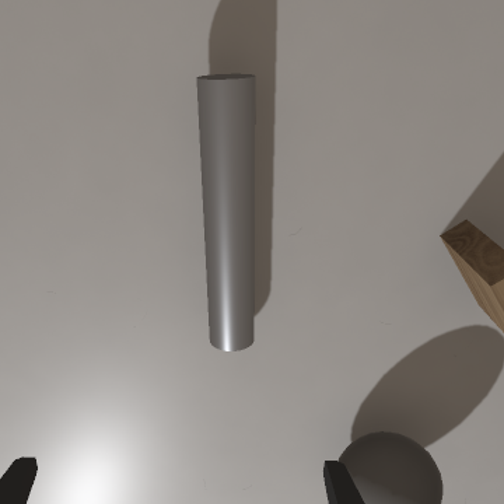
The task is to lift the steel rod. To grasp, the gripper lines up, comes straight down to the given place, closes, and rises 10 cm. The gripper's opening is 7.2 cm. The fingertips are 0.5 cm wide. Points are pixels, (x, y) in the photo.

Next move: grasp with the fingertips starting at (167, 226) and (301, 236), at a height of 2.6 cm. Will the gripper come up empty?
Yes
